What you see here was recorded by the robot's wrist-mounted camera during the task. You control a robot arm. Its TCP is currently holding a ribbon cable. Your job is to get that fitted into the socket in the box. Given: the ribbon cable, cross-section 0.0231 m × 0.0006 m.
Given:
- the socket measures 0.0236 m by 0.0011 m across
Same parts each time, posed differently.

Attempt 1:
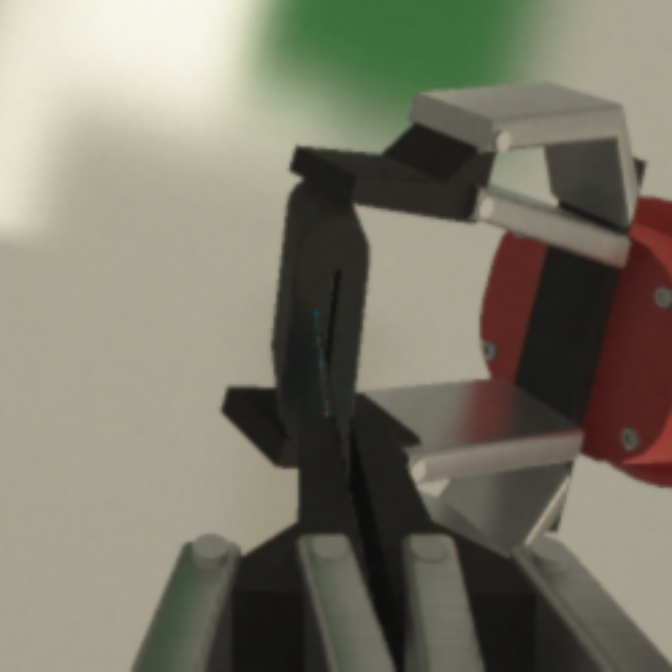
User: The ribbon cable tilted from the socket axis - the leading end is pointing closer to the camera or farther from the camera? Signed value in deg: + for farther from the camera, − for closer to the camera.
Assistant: 1.0
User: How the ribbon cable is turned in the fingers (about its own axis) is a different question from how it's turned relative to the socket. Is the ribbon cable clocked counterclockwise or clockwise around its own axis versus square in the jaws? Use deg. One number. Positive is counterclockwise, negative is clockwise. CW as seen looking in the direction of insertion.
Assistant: 6.4
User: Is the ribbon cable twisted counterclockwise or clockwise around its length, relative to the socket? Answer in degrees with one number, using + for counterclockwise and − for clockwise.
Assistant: 12.3
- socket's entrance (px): (331, 329)

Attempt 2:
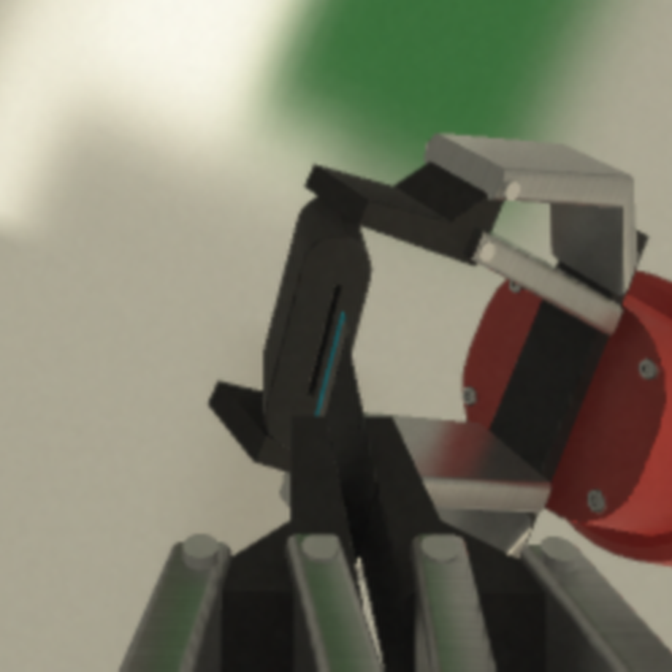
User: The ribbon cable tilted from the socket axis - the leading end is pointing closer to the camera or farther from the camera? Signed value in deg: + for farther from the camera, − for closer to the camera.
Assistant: 0.1
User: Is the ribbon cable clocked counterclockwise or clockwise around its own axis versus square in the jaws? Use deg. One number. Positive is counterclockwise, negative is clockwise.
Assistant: -14.3
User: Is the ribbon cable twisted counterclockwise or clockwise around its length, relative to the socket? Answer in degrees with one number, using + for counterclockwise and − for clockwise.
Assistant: 0.0
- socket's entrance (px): (324, 340)

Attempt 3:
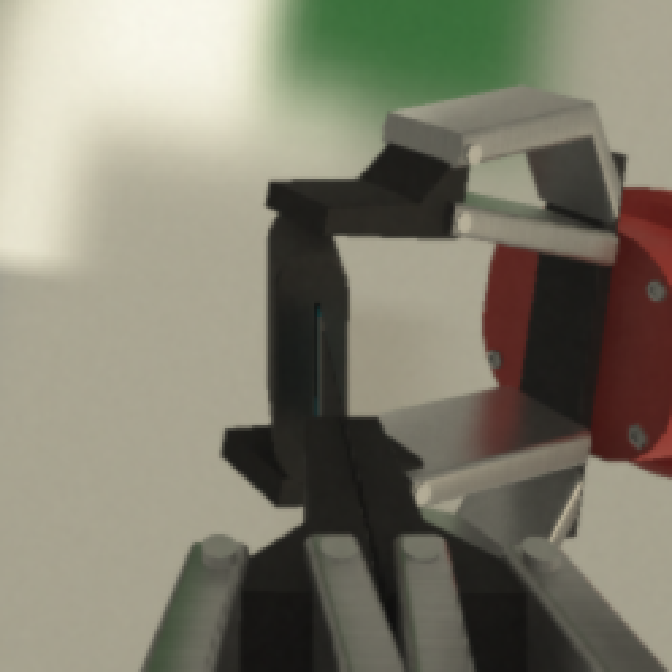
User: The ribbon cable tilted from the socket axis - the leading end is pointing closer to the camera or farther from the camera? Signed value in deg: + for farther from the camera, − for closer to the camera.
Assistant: 0.0
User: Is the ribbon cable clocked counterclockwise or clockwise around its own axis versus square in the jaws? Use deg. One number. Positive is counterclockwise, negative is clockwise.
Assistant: 0.0
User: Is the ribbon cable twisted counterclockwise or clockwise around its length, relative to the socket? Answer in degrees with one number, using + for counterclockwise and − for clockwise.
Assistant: 0.0
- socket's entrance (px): (317, 363)

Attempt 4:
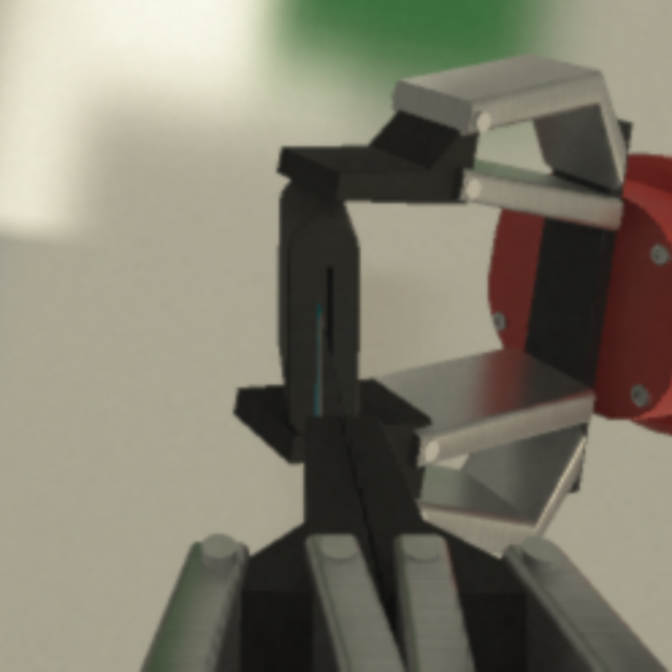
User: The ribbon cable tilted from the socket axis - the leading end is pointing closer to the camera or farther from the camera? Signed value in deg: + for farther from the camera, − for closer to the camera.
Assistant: 0.0
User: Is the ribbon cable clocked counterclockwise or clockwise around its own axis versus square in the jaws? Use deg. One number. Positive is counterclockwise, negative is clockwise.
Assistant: 0.0
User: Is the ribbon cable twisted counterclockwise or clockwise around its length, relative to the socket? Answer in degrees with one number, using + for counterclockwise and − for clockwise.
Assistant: 0.0
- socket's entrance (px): (329, 325)

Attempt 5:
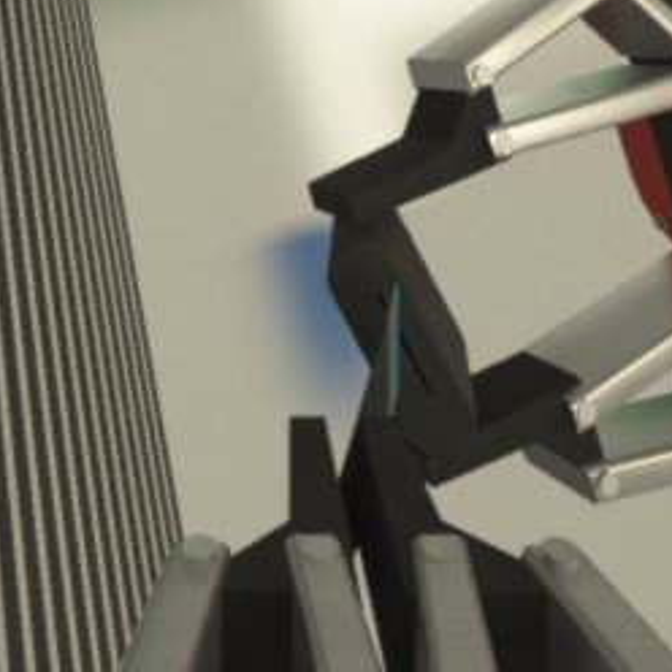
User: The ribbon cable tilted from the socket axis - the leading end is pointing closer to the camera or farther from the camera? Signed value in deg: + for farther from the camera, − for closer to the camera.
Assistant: -5.8
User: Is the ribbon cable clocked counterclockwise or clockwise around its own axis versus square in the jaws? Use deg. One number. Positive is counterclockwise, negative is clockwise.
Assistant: 2.2
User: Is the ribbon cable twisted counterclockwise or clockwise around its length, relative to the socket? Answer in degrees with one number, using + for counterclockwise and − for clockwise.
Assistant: -27.9
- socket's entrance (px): (404, 345)
